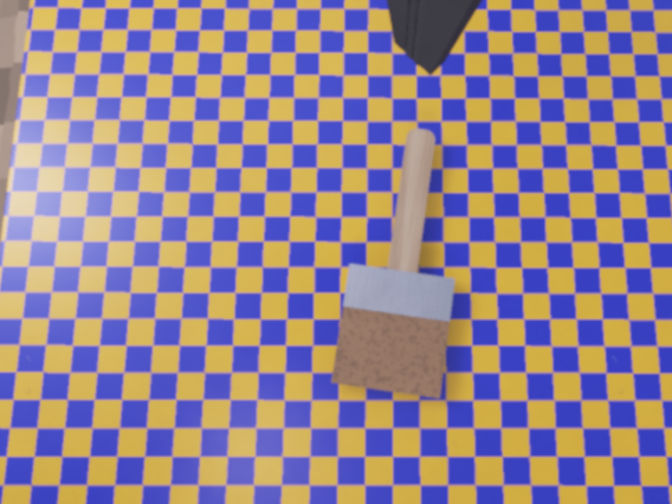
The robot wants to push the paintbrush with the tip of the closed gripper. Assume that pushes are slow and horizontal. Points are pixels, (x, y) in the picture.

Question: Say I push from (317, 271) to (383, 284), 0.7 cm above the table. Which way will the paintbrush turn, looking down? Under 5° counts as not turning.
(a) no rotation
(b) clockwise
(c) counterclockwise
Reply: a
